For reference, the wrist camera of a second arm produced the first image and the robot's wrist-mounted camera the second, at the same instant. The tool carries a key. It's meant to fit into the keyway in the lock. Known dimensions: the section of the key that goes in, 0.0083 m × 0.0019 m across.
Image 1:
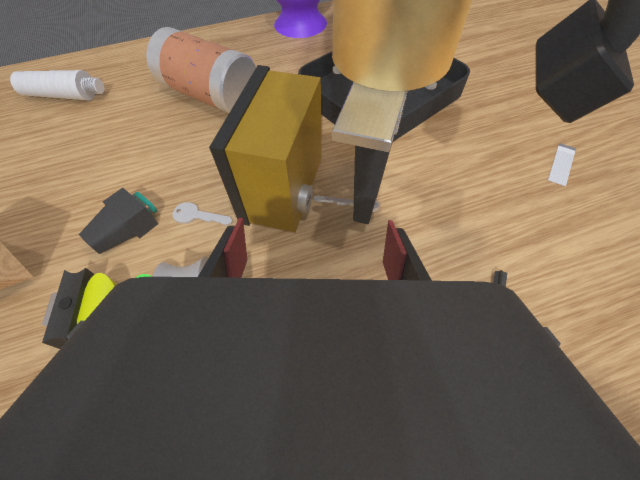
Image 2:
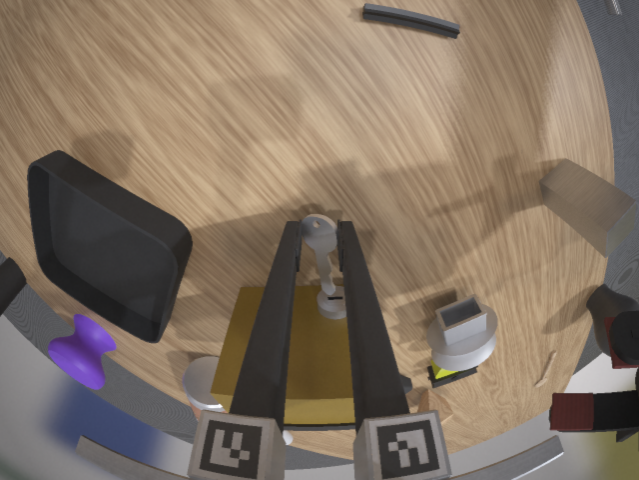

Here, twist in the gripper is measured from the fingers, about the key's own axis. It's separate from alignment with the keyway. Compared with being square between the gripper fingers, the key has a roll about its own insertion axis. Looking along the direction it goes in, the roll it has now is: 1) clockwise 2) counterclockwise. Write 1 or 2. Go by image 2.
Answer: 1
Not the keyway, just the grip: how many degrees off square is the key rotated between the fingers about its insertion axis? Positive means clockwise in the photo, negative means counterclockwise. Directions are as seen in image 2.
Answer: 30°
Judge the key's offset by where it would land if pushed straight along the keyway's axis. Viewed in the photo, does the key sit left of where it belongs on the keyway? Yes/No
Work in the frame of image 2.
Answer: Yes
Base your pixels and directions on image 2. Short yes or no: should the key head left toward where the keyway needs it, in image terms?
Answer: No
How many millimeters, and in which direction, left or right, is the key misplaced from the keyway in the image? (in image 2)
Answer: 3.2 mm, left
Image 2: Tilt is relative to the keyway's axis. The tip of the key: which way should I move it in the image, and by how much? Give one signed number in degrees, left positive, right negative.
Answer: 5°
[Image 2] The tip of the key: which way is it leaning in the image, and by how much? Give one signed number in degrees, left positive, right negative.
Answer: -5°
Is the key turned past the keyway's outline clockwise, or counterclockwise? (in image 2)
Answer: clockwise
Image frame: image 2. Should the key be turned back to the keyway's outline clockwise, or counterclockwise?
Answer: counterclockwise
